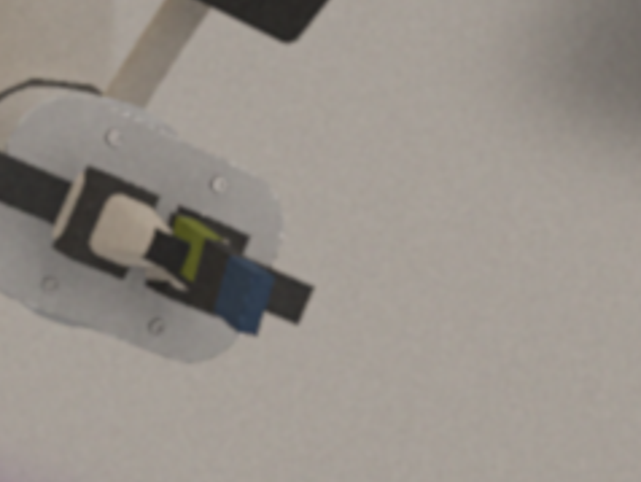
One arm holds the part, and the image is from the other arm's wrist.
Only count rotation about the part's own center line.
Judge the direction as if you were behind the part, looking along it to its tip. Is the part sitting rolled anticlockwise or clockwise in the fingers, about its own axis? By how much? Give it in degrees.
clockwise, 10.8°

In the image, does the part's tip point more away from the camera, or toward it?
toward

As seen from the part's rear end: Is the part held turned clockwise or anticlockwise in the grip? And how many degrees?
clockwise, 10.8°
